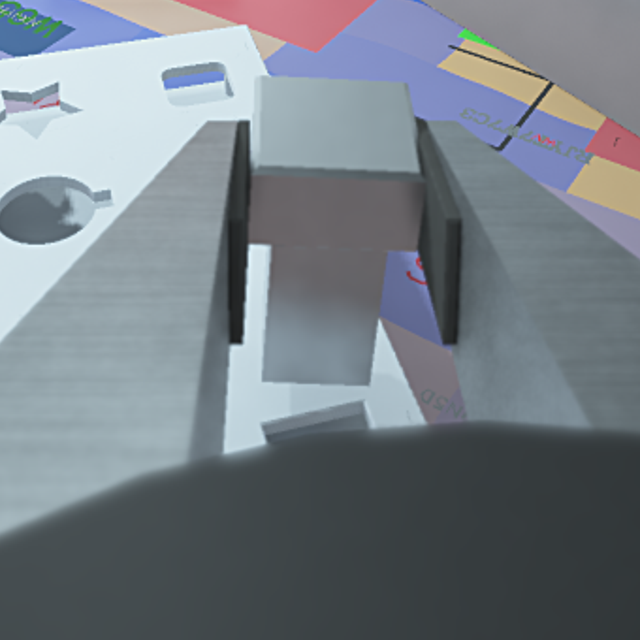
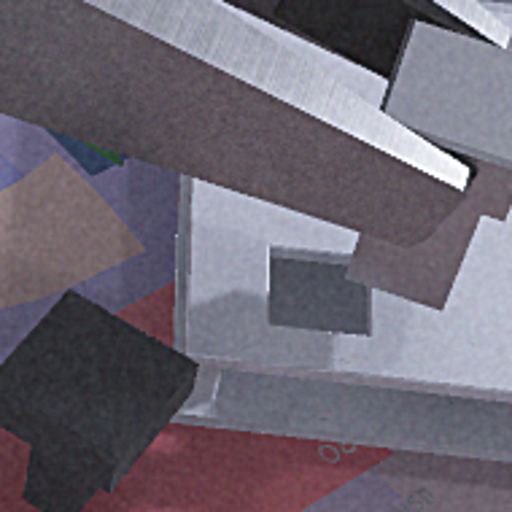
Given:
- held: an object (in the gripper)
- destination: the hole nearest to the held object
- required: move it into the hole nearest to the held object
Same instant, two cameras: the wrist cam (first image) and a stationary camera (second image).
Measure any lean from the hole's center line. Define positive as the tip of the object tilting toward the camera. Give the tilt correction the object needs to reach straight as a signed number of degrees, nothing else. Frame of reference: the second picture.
3
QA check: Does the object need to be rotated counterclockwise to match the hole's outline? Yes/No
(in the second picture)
Yes
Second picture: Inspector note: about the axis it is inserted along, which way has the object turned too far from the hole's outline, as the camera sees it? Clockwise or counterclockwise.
clockwise
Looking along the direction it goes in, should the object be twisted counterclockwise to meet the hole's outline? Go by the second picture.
Yes.
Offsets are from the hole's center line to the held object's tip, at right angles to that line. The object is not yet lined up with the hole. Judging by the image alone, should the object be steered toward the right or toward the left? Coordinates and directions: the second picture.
Toward the left
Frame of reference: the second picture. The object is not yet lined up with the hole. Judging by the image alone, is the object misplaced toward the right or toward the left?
Toward the right
